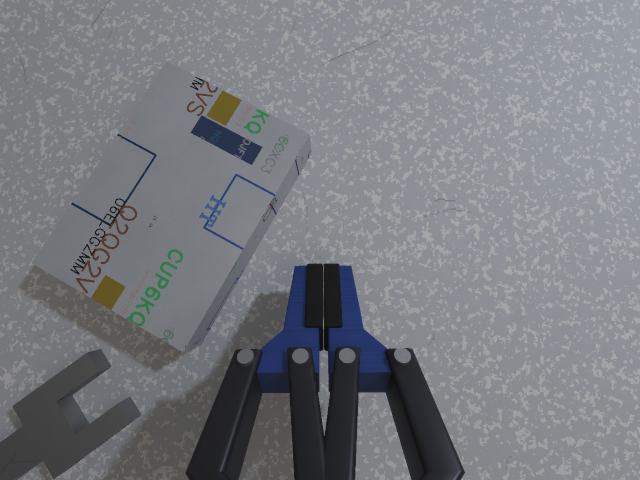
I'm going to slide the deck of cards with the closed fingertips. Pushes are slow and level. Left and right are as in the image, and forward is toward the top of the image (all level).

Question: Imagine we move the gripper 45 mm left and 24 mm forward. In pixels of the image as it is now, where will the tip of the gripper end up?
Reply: [205, 213]

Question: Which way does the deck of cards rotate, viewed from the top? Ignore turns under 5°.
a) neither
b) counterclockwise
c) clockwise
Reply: a

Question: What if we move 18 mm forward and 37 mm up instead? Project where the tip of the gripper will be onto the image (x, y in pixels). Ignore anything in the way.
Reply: [322, 204]

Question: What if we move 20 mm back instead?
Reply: [321, 331]

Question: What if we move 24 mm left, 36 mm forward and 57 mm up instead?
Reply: [213, 104]
